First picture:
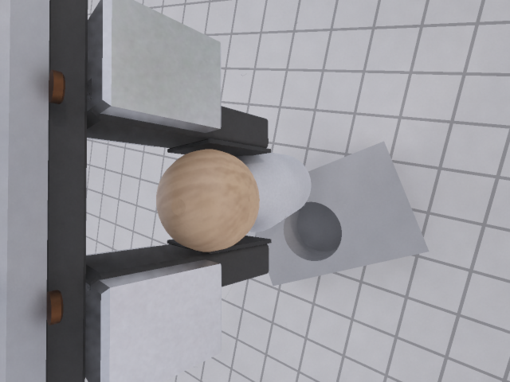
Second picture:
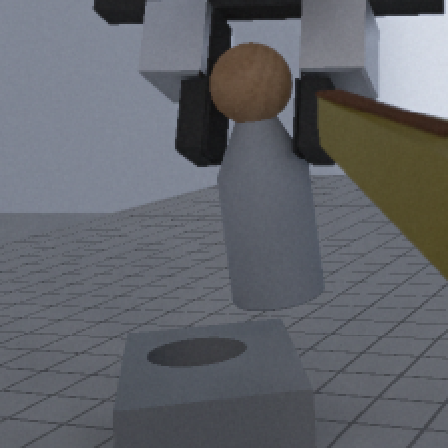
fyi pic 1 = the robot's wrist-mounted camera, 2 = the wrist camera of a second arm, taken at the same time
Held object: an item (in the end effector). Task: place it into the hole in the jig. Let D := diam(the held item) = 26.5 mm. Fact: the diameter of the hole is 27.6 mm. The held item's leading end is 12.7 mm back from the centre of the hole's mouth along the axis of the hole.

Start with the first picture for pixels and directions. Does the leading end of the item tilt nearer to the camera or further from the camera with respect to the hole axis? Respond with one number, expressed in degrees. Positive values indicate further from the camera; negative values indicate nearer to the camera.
5
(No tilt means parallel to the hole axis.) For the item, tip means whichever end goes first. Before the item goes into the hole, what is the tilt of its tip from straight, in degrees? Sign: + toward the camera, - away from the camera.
-5°
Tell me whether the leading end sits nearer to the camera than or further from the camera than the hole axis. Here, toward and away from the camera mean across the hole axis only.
Further
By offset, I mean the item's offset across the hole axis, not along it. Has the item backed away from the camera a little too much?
Yes
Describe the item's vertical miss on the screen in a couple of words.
Too far up
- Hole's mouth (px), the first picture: (311, 231)
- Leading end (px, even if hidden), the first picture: (281, 184)
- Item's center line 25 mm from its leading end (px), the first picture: (261, 189)
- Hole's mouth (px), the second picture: (197, 351)
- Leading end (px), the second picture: (278, 295)
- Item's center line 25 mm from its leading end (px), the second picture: (267, 207)
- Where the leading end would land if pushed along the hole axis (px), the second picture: (281, 341)
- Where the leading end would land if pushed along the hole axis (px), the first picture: (290, 184)
